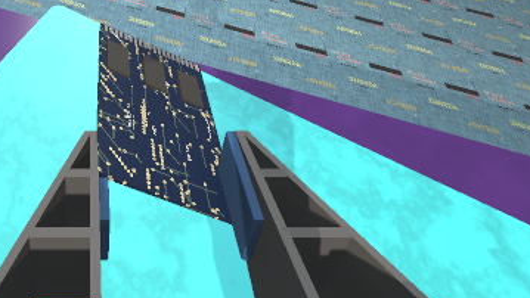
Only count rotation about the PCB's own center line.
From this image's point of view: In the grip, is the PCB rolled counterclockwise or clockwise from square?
clockwise

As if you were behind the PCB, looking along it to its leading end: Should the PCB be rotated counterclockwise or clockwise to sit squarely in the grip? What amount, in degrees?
counterclockwise, 27°
